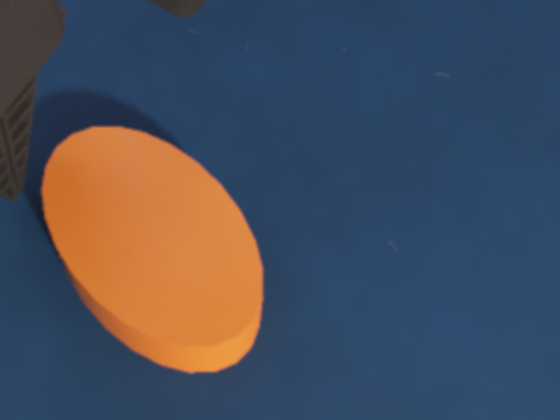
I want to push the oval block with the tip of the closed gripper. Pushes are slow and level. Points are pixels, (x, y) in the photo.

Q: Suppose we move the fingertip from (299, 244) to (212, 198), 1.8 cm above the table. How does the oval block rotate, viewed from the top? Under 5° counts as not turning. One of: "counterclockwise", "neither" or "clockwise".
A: counterclockwise
